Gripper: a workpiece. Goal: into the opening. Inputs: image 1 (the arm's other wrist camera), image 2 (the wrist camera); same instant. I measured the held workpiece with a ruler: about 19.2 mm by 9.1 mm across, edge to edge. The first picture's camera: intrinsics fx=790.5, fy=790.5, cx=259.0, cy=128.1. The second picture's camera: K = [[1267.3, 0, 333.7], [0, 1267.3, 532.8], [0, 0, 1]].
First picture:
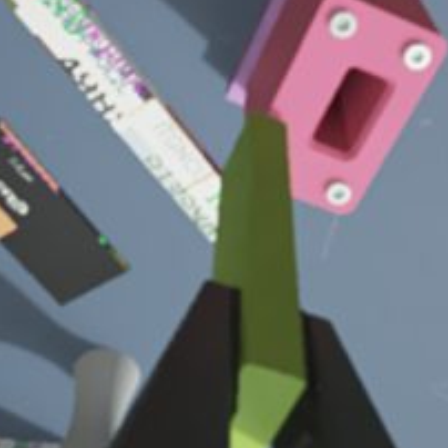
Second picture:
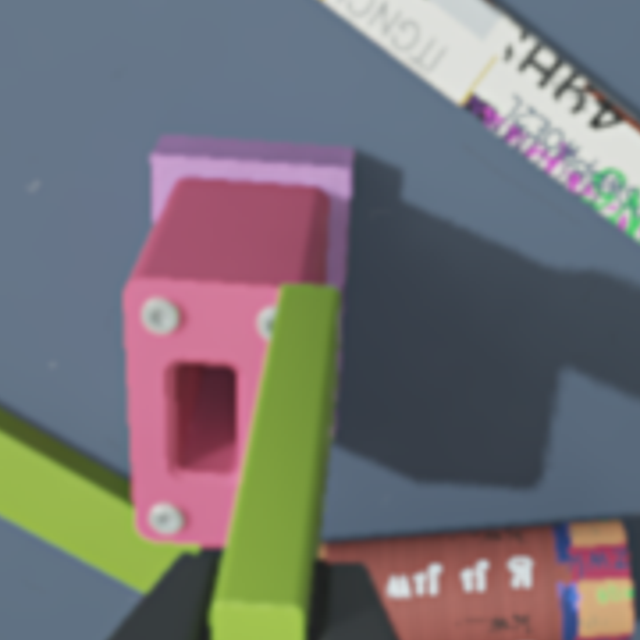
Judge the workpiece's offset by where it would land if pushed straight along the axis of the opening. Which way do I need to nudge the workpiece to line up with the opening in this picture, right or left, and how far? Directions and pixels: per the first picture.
Right, 22.0 mm
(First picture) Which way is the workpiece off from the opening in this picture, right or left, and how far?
Left, 22.0 mm
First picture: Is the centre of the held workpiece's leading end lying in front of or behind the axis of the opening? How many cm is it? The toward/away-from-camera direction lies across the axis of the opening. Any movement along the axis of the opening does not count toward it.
0.60 cm behind
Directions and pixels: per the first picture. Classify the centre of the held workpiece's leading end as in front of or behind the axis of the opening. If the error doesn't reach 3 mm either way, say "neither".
Behind
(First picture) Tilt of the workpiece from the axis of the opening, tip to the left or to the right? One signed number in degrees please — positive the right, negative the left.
0
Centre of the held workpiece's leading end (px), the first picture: (253, 151)
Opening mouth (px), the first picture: (349, 113)
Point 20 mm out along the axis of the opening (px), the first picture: (360, 158)
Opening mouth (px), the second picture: (205, 424)
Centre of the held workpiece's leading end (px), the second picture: (308, 344)
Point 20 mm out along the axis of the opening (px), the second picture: (186, 493)
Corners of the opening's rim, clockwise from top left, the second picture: (172, 365), (237, 370), (236, 480), (175, 475)
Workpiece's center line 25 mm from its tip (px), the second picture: (295, 428)
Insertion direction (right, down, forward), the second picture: [0.05, -0.57, 0.82]
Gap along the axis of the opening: 0.18 cm
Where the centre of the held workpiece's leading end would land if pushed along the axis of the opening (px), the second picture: (309, 338)
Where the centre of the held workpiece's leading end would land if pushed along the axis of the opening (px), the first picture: (253, 147)
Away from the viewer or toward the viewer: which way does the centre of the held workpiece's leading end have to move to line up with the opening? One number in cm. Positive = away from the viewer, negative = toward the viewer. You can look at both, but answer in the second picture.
1.88
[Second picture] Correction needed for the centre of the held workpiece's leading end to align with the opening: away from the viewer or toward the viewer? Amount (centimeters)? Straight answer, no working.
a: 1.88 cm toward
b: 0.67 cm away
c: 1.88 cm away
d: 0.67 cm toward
c
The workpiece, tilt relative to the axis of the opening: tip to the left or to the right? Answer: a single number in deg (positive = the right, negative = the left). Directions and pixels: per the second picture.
0
